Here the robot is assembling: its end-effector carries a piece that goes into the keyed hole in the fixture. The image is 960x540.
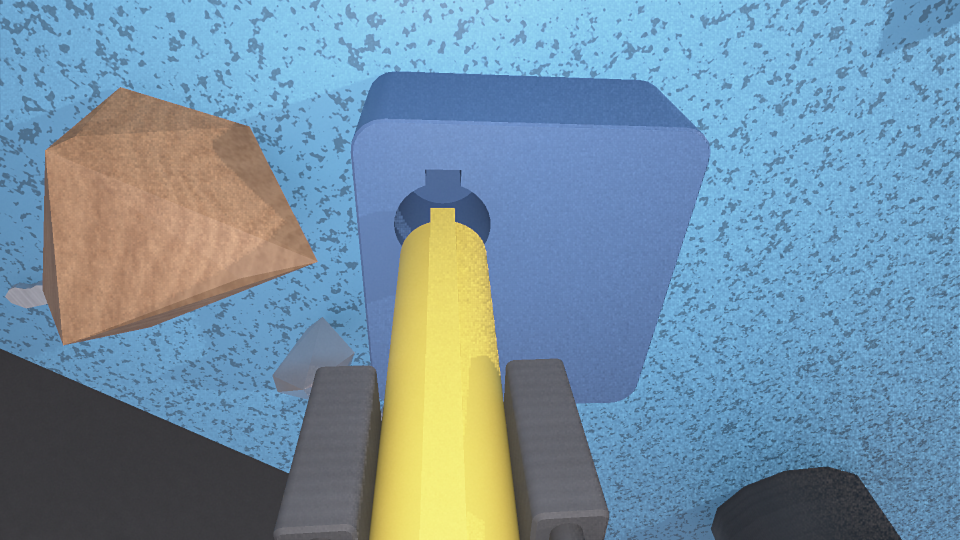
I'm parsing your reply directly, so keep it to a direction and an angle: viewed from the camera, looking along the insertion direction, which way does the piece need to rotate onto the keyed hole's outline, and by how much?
clockwise 2°

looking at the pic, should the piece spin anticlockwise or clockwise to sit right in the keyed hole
clockwise

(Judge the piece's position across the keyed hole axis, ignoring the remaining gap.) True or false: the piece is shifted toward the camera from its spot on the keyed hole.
False

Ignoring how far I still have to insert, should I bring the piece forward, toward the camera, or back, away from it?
I should bring it forward.
